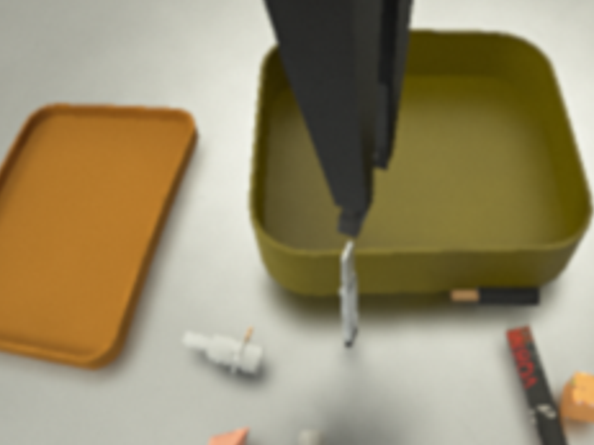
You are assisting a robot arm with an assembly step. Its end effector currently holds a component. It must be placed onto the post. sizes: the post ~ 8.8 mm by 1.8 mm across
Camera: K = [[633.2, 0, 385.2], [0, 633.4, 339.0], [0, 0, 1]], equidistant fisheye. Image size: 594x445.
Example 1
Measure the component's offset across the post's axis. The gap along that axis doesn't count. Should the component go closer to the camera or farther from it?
Farther
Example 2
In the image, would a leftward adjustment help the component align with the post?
Yes
